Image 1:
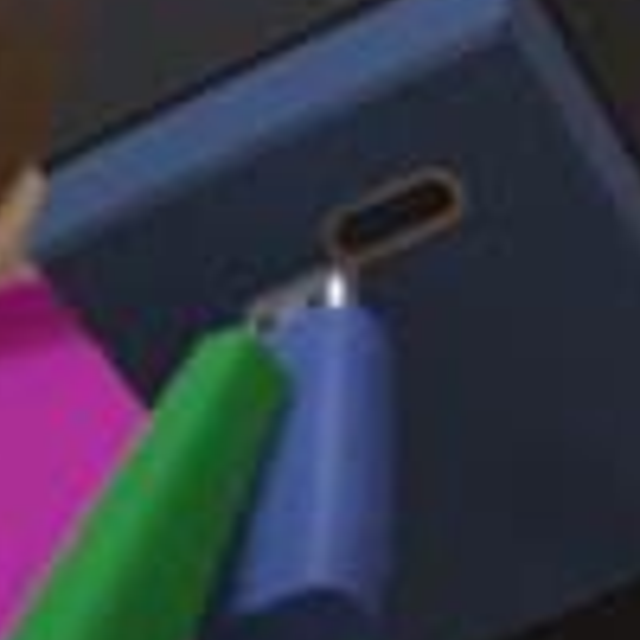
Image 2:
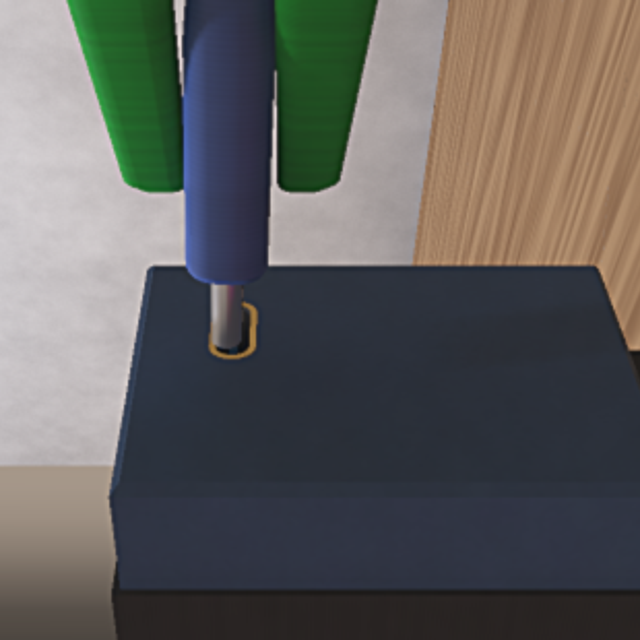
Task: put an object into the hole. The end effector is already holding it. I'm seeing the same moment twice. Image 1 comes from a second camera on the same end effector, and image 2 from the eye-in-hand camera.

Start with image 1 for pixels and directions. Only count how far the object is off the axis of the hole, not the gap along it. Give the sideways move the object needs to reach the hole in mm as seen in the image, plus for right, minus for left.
+5 mm
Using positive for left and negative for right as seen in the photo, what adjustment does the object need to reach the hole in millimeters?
-5 mm
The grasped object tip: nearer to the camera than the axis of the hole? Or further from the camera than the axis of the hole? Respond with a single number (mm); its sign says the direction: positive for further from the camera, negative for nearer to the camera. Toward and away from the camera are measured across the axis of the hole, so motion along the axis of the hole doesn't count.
+4
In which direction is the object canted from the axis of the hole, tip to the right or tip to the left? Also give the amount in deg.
left, 1°
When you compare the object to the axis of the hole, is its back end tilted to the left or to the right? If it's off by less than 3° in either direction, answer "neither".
neither
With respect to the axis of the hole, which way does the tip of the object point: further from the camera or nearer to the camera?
nearer
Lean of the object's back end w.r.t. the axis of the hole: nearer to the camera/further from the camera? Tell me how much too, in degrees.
further, 2°
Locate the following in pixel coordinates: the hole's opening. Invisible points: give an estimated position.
(393, 216)
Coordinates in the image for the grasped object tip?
(303, 293)
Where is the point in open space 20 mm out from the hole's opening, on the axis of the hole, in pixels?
(379, 408)
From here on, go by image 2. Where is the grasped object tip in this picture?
(227, 324)
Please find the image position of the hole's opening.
(233, 329)
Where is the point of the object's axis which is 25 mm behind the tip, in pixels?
(230, 17)
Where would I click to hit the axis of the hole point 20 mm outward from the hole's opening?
(225, 111)
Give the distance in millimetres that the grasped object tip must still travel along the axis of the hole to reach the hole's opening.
4 mm
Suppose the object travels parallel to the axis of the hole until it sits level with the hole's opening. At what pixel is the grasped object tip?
(229, 368)
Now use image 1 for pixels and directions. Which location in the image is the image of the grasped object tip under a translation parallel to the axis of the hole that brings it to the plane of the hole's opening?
(308, 254)
